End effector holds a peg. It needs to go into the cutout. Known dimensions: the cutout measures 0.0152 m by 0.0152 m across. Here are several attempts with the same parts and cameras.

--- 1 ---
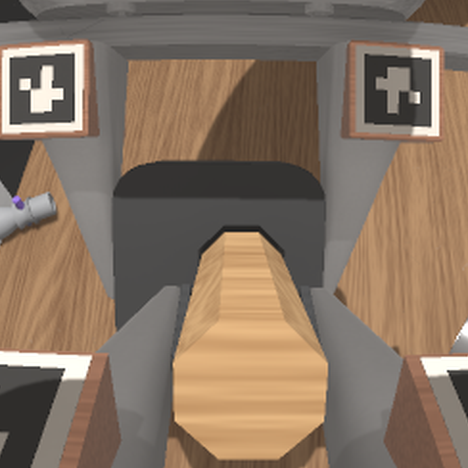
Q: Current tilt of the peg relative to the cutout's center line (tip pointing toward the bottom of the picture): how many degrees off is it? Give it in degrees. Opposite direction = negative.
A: 0

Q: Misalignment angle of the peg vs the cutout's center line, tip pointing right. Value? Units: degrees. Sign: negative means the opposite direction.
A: 0
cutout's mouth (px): (241, 267)
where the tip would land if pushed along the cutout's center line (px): (241, 267)
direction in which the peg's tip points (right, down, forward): [0.02, -0.18, 0.98]

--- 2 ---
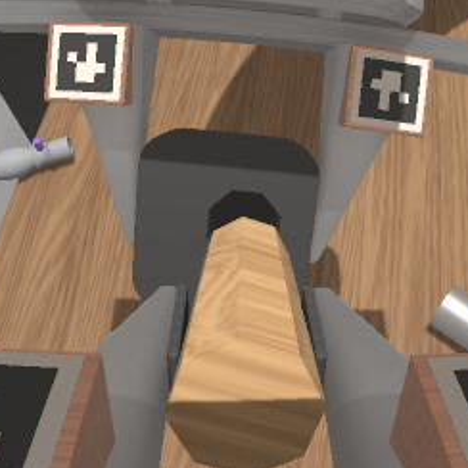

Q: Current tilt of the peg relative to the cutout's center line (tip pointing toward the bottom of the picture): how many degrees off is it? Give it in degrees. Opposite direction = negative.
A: 0

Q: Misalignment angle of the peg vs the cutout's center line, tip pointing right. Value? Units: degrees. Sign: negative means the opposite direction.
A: 0
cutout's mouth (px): (243, 227)
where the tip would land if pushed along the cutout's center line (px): (246, 228)
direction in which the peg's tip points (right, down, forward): [0.04, -0.26, 0.96]

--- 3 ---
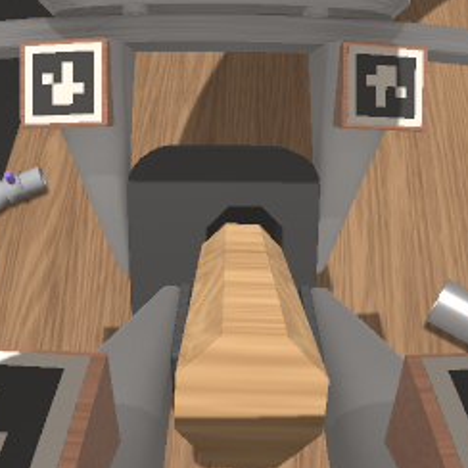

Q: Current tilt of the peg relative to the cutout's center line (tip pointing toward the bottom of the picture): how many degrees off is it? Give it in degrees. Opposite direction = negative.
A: 0

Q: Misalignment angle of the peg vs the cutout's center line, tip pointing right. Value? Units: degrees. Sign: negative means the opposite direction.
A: 2
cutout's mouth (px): (244, 243)
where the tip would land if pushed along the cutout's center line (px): (236, 243)
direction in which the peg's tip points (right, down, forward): [0.02, -0.23, 0.97]

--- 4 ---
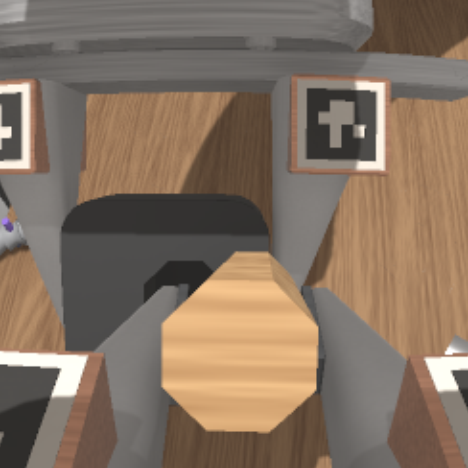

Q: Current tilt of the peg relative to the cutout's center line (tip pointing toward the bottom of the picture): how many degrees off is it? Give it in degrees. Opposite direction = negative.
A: 6

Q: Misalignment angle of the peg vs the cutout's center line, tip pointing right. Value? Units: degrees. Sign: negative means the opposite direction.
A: 2
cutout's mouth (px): (185, 302)
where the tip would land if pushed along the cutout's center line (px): (251, 288)
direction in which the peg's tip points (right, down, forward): [0.07, -0.05, 1.00]

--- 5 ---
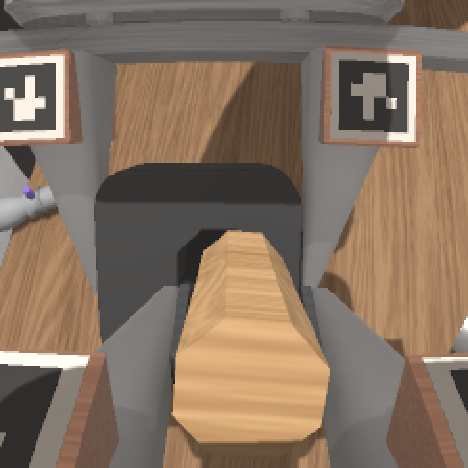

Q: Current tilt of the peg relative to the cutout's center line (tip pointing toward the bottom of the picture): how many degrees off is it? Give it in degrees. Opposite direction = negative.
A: 2

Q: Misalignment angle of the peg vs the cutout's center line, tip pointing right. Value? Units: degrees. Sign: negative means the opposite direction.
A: -2
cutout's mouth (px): (219, 270)
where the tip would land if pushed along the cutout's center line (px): (242, 264)
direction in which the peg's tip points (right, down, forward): [0.02, -0.18, 0.98]

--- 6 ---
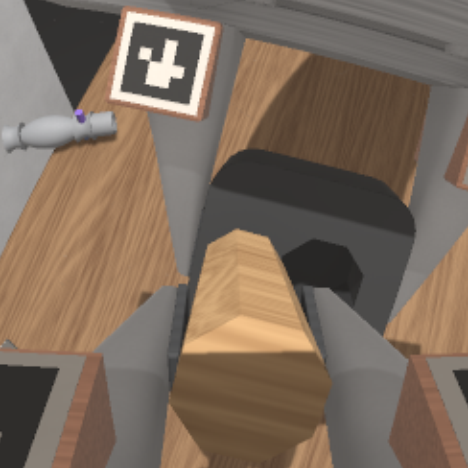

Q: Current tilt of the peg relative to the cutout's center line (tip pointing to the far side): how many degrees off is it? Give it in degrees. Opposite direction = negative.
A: 7

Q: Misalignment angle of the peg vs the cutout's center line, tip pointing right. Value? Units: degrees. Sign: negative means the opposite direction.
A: -5
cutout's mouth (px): (318, 281)
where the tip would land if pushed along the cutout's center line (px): (243, 263)
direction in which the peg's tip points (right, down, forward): [0.02, -0.18, 0.98]

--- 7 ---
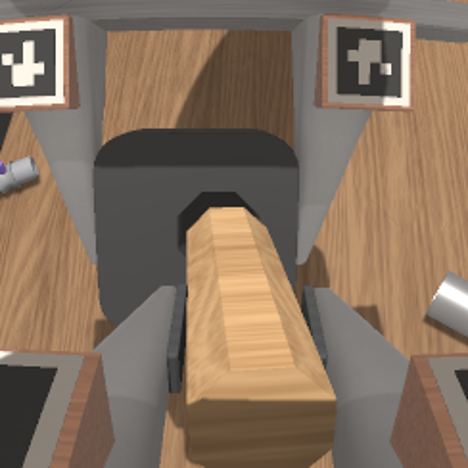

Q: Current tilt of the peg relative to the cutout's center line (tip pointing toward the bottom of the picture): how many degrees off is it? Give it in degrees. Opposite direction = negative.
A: -6

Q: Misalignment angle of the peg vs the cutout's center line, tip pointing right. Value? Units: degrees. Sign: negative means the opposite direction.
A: -2
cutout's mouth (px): (218, 232)
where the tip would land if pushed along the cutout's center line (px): (226, 235)
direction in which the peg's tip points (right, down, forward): [-0.05, -0.35, 0.94]

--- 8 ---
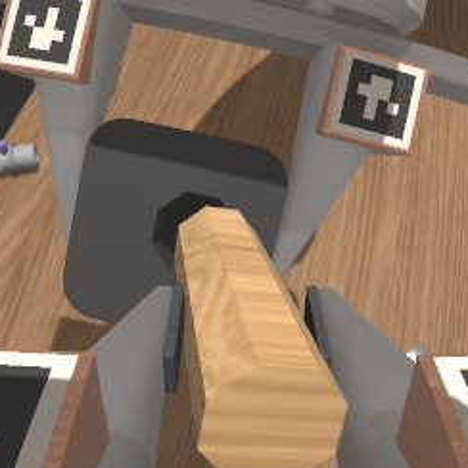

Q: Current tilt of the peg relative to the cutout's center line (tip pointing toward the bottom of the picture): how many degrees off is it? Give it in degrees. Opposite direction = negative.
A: -9

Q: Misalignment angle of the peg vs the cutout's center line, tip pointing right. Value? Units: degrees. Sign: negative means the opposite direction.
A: -7
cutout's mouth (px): (194, 235)
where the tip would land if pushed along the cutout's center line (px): (216, 239)
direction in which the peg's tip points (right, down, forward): [-0.11, -0.34, 0.93]
